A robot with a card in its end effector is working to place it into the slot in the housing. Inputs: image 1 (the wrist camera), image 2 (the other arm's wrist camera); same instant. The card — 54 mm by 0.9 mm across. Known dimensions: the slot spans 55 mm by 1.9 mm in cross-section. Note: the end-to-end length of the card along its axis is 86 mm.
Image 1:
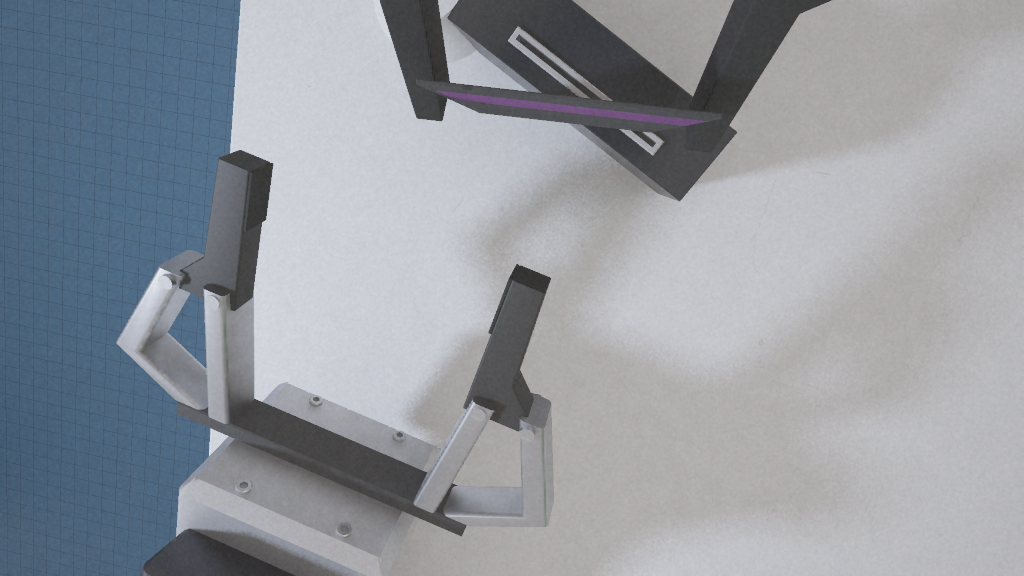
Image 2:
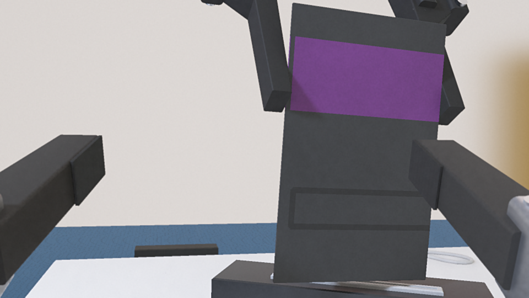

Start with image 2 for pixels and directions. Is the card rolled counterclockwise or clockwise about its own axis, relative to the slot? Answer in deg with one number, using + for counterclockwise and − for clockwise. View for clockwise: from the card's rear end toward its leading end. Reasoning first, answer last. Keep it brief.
Across its leading end, its midline runs from (277, 282) to (421, 279)
Matched to the slot, that would run from (276, 270) to (435, 293)
So it's rolled about 31° counterclockwise
Answer: 31

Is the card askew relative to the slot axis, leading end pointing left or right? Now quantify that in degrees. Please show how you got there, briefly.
Leading end at (352, 281)
50 mm back along its center line: (364, 127)
If it were straight, that would be at (356, 127)
The difference has a component of 7.7 px right
At about 3.17 px/mm, that's 7.7 / 3.17 = 2.4 mm
Its rear end leans asin(2.4 / 50) = 3° that way, so its leading end points left
Answer: left, 3°

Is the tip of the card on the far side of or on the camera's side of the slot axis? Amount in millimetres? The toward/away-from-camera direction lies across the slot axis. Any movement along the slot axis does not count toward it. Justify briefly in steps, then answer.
Leading end at (352, 281), slot at (353, 280)
Gap along the axis ≈ 3.1 mm
Pushed straight in, it lands at (352, 290)
Its miss has a component of 10.3 px towards the camera
Scale that way ≈ 0.9 px/mm
Offset = 10.3 / 0.9 = 11.4 mm
Answer: camera's side, 11.4 mm
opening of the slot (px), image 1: (586, 91)
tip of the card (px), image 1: (564, 121)
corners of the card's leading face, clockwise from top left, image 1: (484, 110), (646, 129), (645, 132), (483, 113)
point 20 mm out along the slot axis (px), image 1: (586, 82)
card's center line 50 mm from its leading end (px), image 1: (565, 111)
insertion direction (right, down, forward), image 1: [0.11, -0.20, 0.97]
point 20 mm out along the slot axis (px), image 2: (355, 223)
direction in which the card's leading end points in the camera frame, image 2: [-0.07, 1.00, 0.04]
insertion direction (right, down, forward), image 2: [-0.02, 1.00, 0.03]
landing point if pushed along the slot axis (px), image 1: (564, 122)

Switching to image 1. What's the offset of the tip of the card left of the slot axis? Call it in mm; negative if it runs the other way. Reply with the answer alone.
6.6

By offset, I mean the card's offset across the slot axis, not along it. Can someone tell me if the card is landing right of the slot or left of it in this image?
It's landing left of it.

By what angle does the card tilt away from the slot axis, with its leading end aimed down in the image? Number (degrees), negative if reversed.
-2
